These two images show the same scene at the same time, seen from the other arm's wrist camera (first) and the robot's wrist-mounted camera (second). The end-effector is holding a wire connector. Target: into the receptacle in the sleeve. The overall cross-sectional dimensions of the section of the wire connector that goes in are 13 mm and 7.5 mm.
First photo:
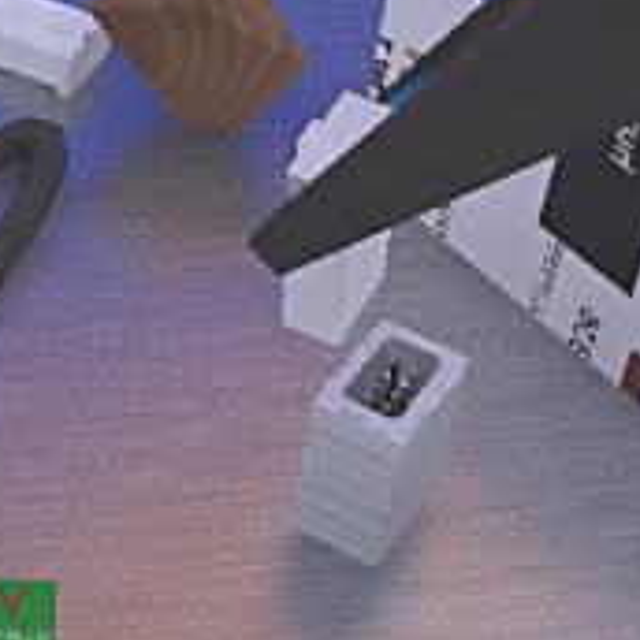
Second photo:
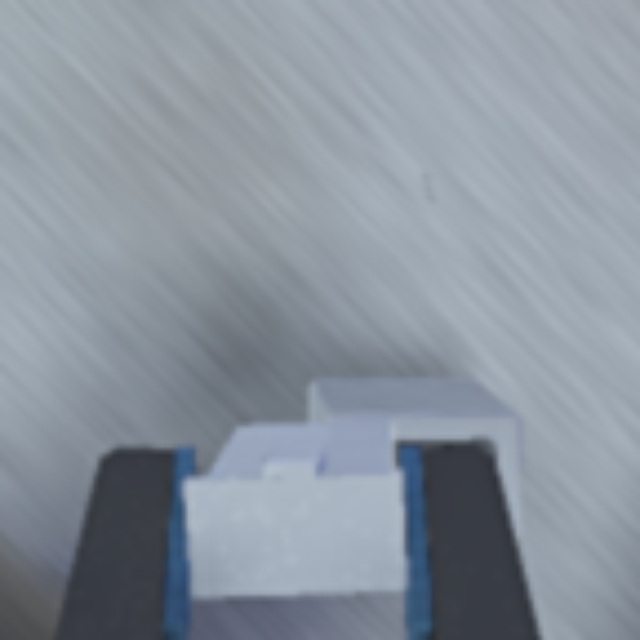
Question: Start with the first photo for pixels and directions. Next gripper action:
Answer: Tilt the wire connector's rear end 3° right and 6° to the far side, pivoting on its tip. Roll it 3° clockwise, as seen from its rear end. Move the wire connector 9 mm right and 9 mm to the far side. Then push it straight in.
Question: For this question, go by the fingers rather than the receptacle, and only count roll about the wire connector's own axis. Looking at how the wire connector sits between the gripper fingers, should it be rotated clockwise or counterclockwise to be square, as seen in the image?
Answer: Clockwise
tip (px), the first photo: x=332, y=300
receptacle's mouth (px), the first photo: x=393, y=376
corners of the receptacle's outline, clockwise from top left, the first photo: x=389, y=333, x=446, y=359, x=397, y=422, x=339, y=394
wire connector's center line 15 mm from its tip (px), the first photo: x=341, y=214
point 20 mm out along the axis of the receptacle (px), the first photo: x=419, y=264
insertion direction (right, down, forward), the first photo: [0.00, 0.69, 0.72]
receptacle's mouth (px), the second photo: x=425, y=482
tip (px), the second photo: x=315, y=467
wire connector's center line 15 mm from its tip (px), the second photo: x=305, y=503
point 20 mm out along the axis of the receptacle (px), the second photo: x=457, y=529
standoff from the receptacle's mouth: 20 mm
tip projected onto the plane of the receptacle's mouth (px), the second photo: x=300, y=426
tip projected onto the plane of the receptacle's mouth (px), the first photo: x=310, y=412
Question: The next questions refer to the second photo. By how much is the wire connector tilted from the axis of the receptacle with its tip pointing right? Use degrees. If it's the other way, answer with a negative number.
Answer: +7
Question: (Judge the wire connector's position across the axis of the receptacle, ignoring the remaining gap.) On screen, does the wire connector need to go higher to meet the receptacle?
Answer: No
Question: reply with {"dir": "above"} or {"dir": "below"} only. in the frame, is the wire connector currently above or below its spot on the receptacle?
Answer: {"dir": "above"}
